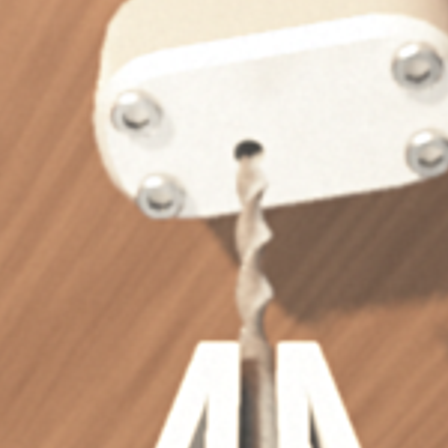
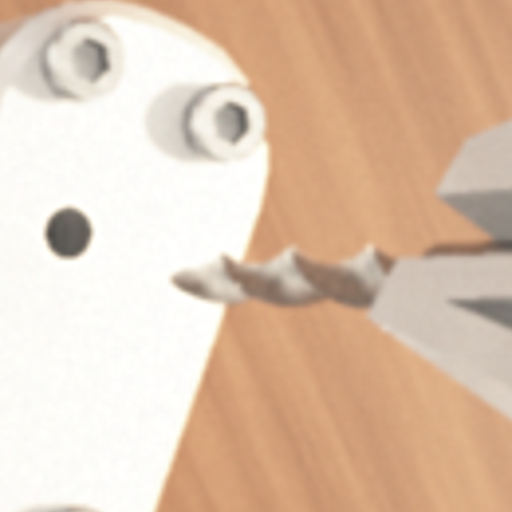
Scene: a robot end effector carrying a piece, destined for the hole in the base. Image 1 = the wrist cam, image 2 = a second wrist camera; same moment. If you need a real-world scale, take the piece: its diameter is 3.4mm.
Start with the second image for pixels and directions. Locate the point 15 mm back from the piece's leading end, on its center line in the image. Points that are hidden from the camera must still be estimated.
(313, 277)
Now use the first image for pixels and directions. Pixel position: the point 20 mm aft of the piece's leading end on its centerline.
(254, 296)
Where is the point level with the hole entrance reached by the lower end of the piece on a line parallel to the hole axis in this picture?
(252, 114)
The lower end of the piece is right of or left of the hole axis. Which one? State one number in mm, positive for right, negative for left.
+0.4
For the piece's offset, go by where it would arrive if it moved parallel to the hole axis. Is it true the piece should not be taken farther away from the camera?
No
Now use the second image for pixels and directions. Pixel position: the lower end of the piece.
(192, 277)
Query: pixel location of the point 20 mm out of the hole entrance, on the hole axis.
(211, 223)
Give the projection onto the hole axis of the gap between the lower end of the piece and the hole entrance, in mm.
10.0
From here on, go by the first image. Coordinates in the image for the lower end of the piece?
(252, 168)
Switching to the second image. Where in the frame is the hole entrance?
(68, 233)
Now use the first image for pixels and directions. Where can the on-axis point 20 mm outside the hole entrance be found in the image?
(247, 268)
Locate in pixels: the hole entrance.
(249, 152)
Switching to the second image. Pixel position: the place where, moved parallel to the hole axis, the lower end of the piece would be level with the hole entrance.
(123, 278)
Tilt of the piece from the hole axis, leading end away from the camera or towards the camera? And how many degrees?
1° away
